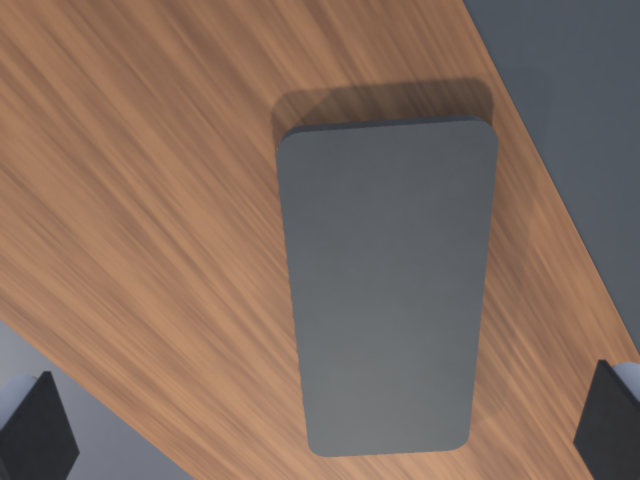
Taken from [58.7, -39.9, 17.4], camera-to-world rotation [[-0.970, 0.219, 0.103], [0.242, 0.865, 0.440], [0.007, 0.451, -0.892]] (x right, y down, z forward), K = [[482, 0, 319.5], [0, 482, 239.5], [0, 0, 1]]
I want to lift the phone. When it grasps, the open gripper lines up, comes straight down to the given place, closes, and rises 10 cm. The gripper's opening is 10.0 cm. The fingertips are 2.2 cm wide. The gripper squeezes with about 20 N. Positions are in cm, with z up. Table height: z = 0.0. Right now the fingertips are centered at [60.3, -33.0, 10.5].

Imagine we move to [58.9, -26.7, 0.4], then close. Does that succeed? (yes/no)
yes
